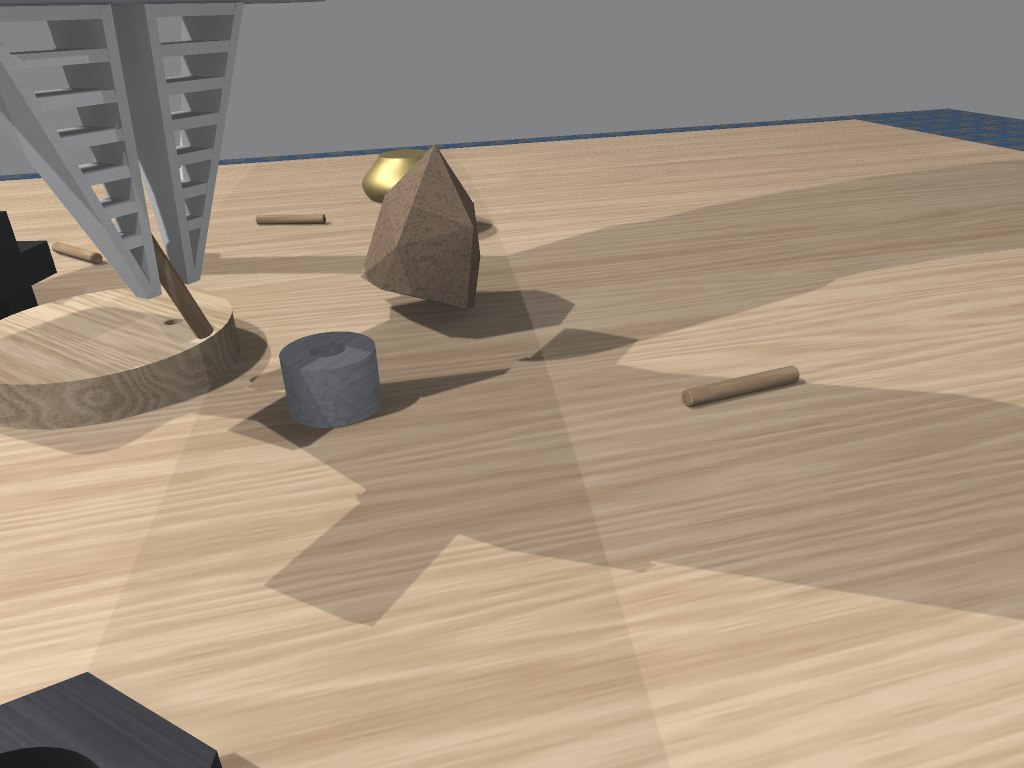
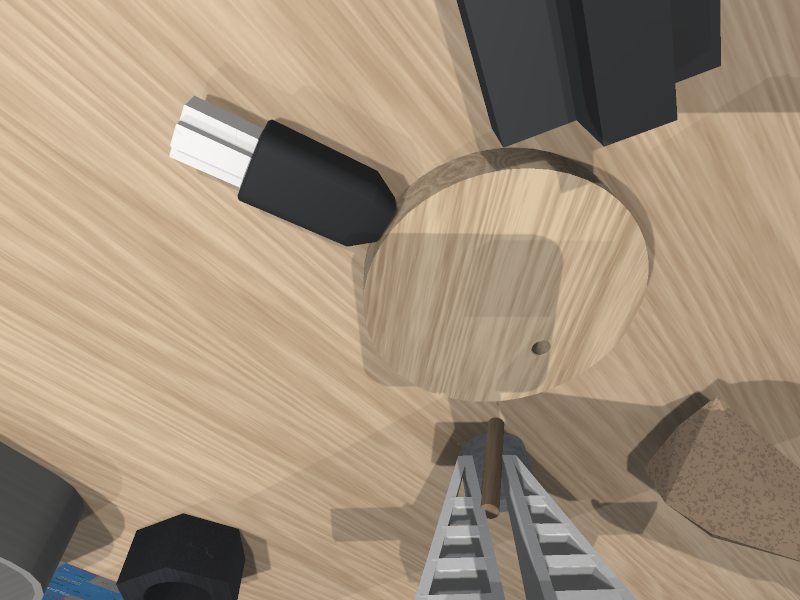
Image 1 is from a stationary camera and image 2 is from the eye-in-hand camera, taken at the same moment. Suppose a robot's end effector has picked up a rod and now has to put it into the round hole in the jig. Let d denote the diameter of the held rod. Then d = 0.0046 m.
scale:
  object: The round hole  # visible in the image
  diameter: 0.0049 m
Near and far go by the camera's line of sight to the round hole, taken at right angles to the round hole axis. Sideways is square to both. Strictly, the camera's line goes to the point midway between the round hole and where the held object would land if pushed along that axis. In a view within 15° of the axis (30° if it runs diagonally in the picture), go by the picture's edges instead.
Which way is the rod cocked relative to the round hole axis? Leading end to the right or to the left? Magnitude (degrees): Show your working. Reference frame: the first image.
Leading end at (205, 334)
20 mm back along its center line: (162, 267)
If it were straight, that would be at (188, 259)
The difference has a component of 27.5 px to the left
At about 4.43 px/mm, that's 27.5 / 4.43 = 6.2 mm
Its tail end leans asin(6.2 / 20) = 18° that way, so its leading end points to the right
Answer: Right, 18°

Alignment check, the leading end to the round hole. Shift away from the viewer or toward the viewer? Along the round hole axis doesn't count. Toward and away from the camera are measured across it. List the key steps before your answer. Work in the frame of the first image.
The first image: leading end at (205, 334), round hole at (173, 321)
The second image: leading end at (496, 423), round hole at (541, 348)
Let g be the gap along the axis, d the offset away from the first image's camera, and s the offset to the right in the first image
s ≈ 7.1 mm
In the first image it looks -4.8 mm out along the axis: 0.94 g + 0.33 d - 0.01 s = -4.8
In the second image it looks -19.5 mm across the axis (right is positive): 0.89 d + 0.45 s = -19.5
Solving: g = 3.9 mm, d = -25.5 mm
Answer: Away
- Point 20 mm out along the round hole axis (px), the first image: (156, 252)
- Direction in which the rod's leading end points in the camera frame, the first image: [0.30, 0.77, 0.57]
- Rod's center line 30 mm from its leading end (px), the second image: (489, 503)
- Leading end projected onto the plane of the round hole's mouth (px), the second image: (493, 412)
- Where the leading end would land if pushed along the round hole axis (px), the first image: (209, 348)

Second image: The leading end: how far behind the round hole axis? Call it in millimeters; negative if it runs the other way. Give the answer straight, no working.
19.4

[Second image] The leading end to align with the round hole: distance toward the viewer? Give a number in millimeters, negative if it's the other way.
19.4
